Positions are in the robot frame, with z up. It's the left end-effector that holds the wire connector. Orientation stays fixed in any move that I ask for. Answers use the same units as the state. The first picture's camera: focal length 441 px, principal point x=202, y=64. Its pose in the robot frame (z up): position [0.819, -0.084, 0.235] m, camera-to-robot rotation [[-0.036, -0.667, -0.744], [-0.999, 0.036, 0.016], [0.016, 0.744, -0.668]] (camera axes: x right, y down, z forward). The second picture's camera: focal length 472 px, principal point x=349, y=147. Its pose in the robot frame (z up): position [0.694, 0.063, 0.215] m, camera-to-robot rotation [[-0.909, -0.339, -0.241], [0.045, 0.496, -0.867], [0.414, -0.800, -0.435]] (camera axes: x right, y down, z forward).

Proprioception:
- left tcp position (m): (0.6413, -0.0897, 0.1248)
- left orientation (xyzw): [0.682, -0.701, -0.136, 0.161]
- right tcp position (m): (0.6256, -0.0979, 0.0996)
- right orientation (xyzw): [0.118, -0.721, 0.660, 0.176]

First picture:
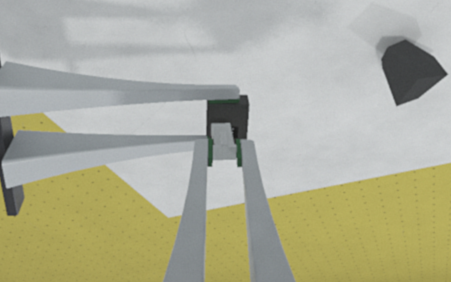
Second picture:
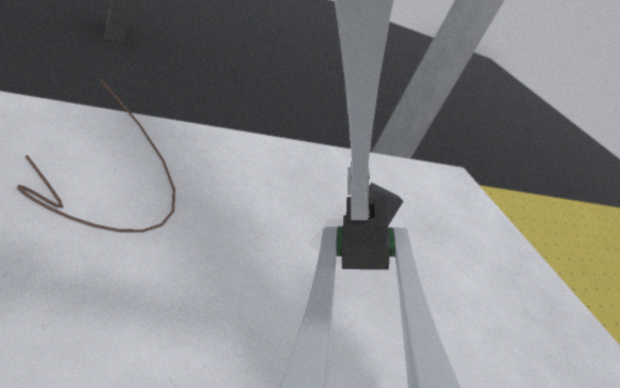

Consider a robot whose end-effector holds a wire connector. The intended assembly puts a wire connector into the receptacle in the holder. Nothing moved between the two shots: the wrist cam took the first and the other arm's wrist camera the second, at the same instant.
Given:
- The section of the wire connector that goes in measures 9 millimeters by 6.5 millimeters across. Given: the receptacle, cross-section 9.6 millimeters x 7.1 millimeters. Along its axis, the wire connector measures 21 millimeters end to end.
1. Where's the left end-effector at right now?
(0.6413, -0.0897, 0.1248)
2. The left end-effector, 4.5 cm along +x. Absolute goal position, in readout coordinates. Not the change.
(0.6863, -0.0897, 0.1248)
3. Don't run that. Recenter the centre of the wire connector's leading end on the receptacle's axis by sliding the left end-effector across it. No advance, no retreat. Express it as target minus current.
(-0.0029, -0.0040, 0.0013)
